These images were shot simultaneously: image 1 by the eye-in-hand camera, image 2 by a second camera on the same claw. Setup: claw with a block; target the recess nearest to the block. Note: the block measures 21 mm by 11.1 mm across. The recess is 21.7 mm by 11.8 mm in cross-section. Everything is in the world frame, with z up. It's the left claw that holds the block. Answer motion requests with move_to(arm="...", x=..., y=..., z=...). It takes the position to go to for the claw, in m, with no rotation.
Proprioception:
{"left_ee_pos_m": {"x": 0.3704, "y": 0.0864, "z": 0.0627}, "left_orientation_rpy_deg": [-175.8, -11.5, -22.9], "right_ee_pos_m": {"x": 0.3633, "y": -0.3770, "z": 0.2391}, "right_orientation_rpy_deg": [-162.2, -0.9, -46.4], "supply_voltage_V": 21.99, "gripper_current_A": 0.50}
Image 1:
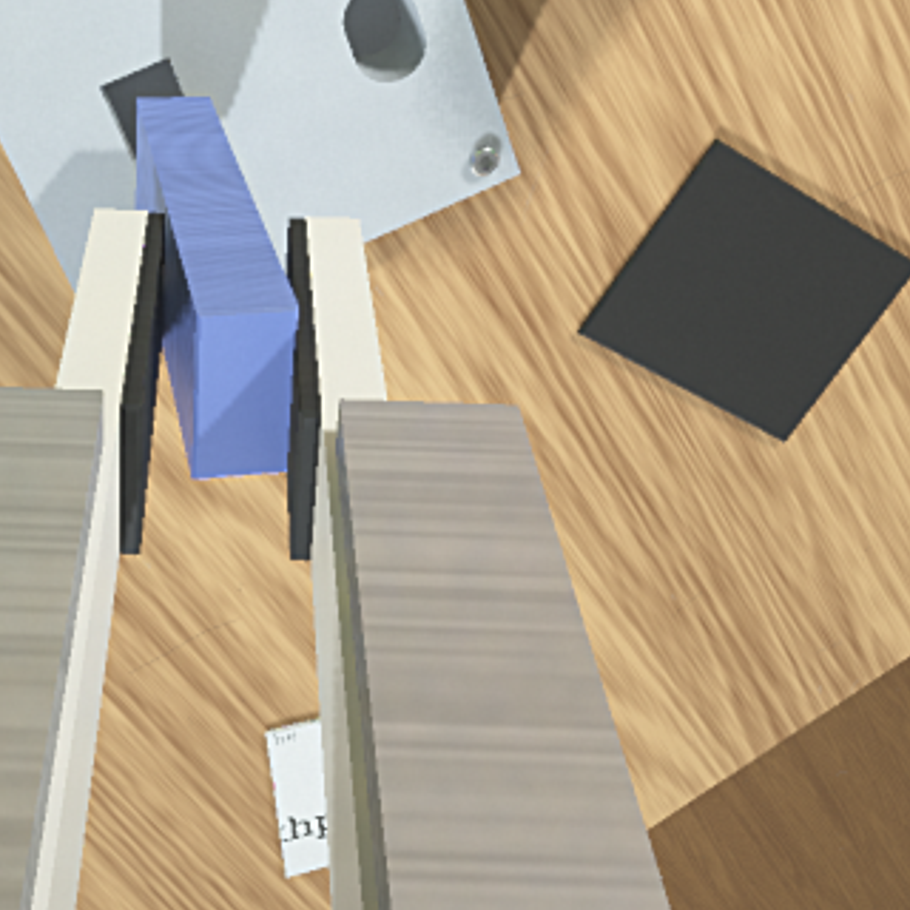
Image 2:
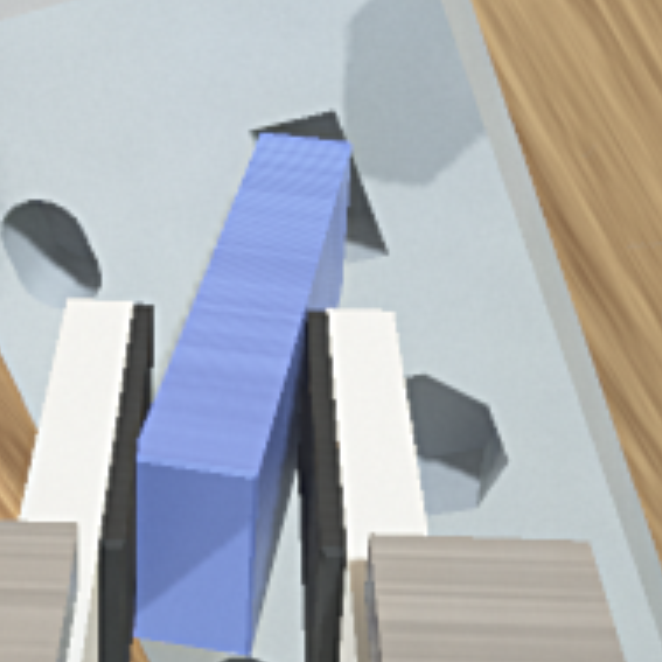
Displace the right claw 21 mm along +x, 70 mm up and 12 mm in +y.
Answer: move_to(arm="right", x=0.3843, y=-0.3650, z=0.3091)
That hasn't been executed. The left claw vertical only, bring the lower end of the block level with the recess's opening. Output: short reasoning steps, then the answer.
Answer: Now at {"x": 0.3704, "y": 0.0864, "z": 0.0627}
Move by {"x": 0.0000, "y": 0.0000, "z": -0.0081}
x: 0.3704 + 0.0000 = 0.3704
y: 0.0864 + 0.0000 = 0.0864
z: 0.0627 - 0.0081 = 0.0546
So: move_to(arm="left", x=0.3704, y=0.0864, z=0.0546)
